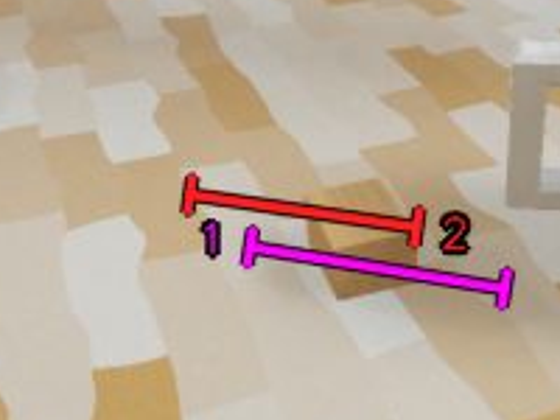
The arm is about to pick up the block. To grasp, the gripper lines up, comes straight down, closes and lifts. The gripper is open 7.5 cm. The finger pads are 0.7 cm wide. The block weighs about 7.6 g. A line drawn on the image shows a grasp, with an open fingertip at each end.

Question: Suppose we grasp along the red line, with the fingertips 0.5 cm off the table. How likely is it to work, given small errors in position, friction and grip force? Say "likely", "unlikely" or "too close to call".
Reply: unlikely
